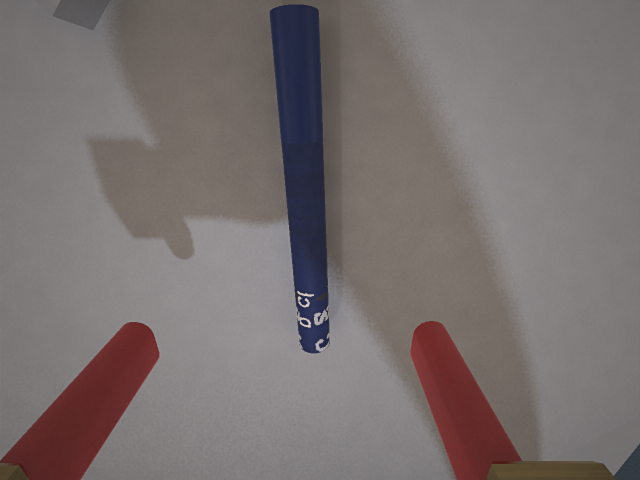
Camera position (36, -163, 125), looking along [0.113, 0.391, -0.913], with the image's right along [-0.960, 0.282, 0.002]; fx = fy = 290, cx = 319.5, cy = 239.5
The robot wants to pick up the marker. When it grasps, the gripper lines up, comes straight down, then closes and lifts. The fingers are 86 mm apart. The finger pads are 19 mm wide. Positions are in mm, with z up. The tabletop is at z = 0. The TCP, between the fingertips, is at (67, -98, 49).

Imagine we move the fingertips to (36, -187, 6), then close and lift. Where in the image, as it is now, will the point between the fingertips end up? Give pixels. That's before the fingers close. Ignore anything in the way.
(298, 39)

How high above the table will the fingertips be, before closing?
6 mm

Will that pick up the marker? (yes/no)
yes

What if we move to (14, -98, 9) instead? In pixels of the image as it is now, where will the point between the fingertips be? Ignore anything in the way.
(407, 249)

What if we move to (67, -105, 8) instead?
(289, 264)

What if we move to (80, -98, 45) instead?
(252, 340)

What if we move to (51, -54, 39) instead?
(356, 390)

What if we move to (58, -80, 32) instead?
(324, 337)

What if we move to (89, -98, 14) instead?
(248, 295)

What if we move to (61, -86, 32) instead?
(314, 327)

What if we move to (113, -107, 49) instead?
(151, 350)
